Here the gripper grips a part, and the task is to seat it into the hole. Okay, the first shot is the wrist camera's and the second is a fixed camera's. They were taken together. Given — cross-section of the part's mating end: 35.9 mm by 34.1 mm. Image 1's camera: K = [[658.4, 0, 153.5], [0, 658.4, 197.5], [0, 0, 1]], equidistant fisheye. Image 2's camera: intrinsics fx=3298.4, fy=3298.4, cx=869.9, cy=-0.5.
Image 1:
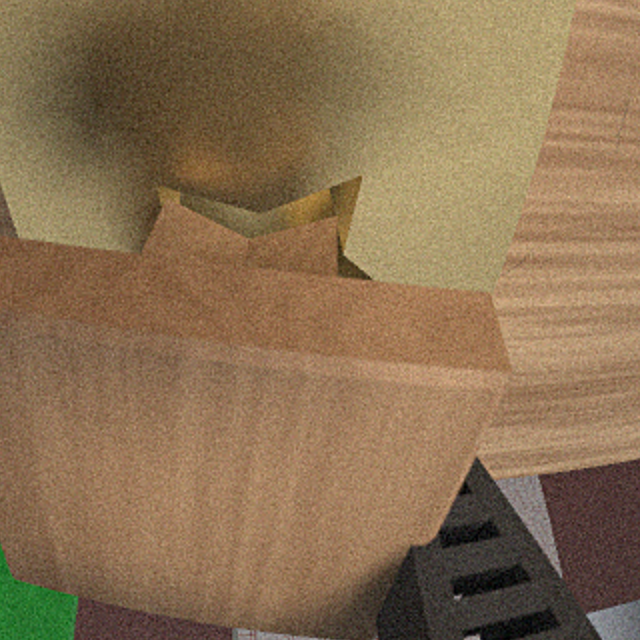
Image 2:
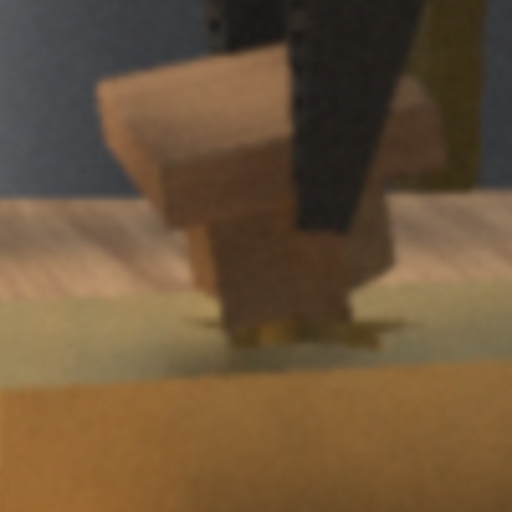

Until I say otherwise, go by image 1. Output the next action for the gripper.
Swing the part's tail end 9 degrees to the right and 13 degrees away from the viewer, pivoting on its leading end. Turn it 4 degrees anticlockwise, as seen from its tail end. Shift the part 2 mm to the right and 3 mm away from the viewer. Then guide it straight in.
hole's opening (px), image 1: (260, 277)
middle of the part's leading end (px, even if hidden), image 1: (245, 296)
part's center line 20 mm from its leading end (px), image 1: (223, 395)
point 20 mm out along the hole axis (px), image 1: (268, 388)
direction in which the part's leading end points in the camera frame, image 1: [0.24, -0.47, 0.85]
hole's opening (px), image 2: (305, 329)
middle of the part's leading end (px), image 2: (294, 297)
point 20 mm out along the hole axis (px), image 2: (308, 217)
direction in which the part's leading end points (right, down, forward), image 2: [0.08, 0.94, 0.33]
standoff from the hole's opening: 6 mm
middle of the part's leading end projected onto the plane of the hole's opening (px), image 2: (293, 332)
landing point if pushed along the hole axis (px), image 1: (243, 264)

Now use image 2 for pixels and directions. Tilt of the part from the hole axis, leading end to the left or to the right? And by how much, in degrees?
9 degrees right

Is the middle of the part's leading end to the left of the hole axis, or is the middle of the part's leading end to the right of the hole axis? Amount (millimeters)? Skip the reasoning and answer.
2 mm left

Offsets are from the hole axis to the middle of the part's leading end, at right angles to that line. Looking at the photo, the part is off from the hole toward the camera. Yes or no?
Yes
